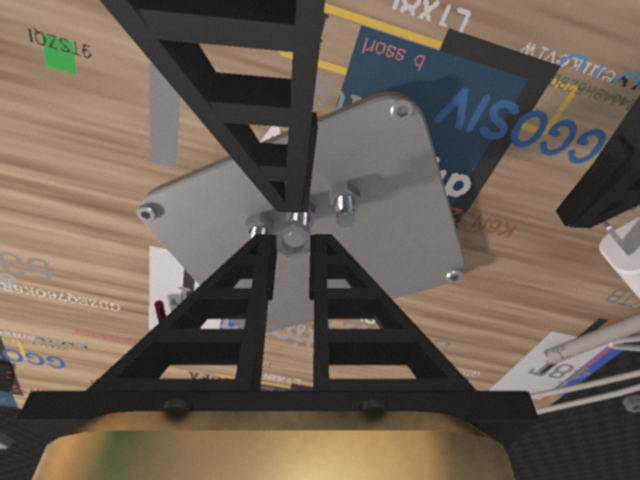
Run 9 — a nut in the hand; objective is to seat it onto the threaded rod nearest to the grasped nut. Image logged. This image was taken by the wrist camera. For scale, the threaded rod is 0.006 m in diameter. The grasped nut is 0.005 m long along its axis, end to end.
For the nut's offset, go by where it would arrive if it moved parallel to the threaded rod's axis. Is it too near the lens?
Yes

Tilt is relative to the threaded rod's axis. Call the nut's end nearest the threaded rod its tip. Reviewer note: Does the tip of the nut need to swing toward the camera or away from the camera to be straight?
The tip needs to swing 19.6° toward the camera.

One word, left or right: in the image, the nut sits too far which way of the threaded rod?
left

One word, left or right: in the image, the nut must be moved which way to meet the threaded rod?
right
